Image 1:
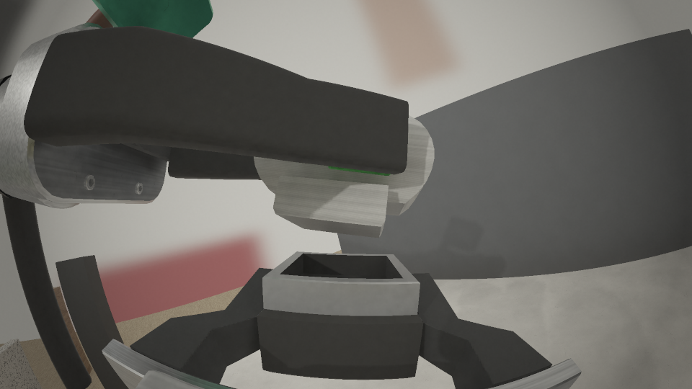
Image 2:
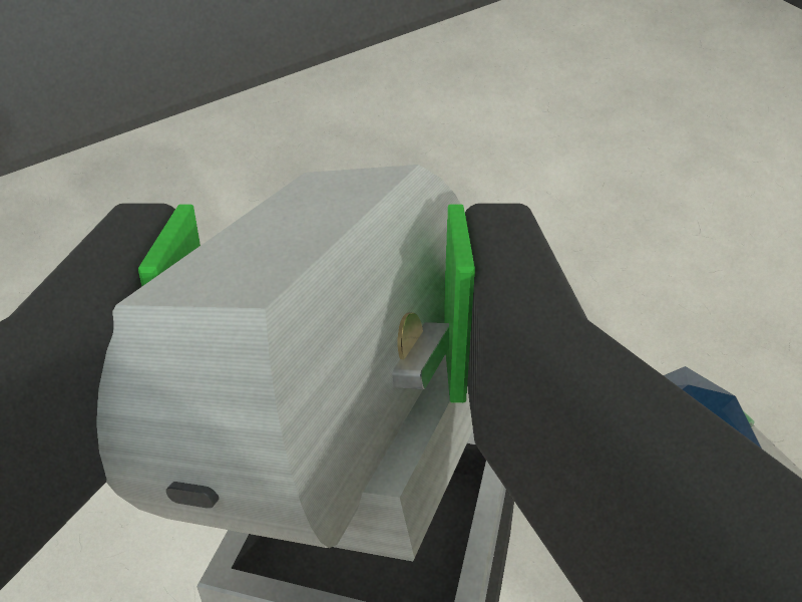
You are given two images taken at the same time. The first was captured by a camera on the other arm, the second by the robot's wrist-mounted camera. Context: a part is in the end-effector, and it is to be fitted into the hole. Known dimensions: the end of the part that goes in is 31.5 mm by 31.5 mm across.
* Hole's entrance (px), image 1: (343, 264)

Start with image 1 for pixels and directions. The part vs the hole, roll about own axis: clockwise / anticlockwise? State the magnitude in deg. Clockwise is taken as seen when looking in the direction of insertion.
Clockwise, 6°

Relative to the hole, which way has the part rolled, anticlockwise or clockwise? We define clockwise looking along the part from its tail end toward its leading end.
Clockwise

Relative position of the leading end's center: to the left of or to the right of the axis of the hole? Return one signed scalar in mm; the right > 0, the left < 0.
-3.1

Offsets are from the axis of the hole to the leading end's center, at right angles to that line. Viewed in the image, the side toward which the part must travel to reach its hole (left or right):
Right

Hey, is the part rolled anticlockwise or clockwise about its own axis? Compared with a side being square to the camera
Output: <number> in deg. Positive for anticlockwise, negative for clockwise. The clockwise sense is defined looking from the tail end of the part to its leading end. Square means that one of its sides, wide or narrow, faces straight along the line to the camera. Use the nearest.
-10
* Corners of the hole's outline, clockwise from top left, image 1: (279, 274), (303, 253), (386, 255), (403, 278)

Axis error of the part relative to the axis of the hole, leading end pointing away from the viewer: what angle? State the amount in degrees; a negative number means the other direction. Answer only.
-12

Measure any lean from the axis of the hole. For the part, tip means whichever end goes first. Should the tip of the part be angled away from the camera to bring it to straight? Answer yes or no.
yes
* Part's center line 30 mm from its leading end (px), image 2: (307, 288)
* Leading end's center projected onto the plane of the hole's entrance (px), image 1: (333, 263)
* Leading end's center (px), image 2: (356, 467)
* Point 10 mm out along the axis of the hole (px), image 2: (367, 460)
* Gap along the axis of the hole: 11.9 mm
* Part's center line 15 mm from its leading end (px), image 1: (340, 184)
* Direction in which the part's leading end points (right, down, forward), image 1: [-0.13, 0.96, -0.26]

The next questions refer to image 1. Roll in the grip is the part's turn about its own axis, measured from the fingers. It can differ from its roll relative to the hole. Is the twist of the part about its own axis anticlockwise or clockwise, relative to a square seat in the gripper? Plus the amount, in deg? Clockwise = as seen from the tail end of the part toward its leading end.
Clockwise, 22°
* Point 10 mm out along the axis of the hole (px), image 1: (343, 234)
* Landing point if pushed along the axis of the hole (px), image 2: (360, 517)

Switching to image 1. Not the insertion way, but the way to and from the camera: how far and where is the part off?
0.9 mm too far from the camera

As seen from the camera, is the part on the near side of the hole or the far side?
far
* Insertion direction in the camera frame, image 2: [0.02, 0.81, 0.58]
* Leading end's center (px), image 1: (334, 228)

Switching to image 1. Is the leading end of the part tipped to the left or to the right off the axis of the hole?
Left

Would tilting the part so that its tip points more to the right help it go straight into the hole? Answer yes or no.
yes
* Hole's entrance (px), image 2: (370, 502)

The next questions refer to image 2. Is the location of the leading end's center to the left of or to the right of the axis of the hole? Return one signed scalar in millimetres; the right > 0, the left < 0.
-1.8
